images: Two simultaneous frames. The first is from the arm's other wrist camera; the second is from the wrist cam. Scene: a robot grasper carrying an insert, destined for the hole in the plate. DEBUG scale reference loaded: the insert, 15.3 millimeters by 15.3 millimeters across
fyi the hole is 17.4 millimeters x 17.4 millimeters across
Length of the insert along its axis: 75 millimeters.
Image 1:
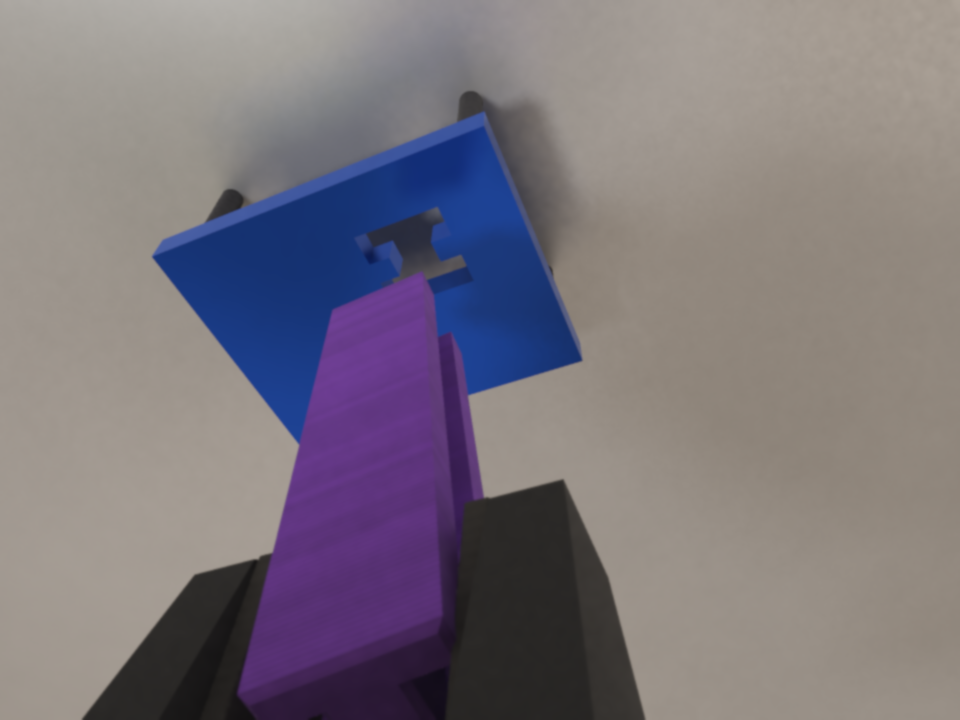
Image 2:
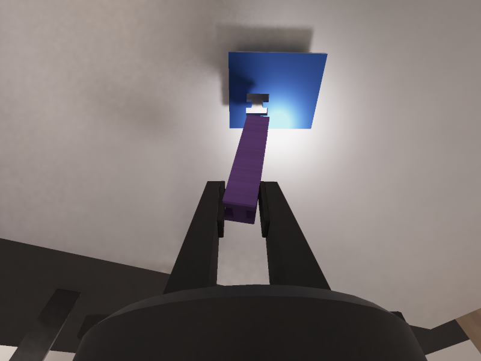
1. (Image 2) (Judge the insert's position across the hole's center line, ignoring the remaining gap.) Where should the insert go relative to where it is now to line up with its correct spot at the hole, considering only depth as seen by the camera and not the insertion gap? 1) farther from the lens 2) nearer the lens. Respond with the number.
2

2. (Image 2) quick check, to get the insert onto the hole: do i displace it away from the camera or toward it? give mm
toward the camera, 4 mm

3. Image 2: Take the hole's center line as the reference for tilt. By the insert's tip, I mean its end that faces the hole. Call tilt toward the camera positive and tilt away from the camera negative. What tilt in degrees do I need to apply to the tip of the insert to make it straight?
-8°

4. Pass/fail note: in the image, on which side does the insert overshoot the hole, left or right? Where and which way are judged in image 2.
Left

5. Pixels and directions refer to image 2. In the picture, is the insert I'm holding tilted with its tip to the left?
No
